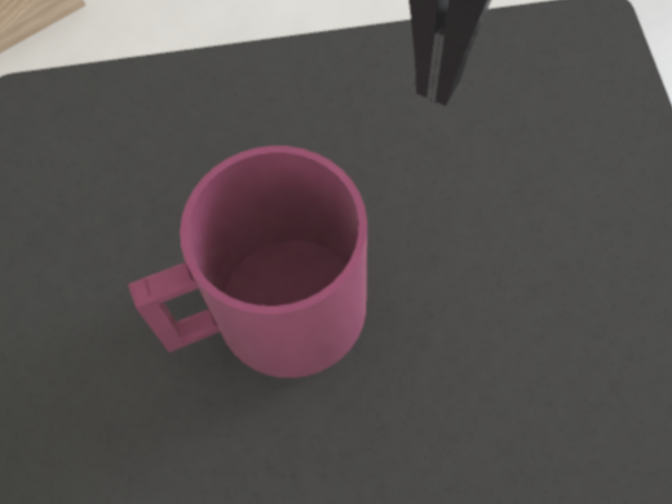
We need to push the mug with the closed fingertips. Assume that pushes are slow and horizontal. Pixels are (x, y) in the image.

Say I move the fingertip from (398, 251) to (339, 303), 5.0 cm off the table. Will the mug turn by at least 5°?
Yes
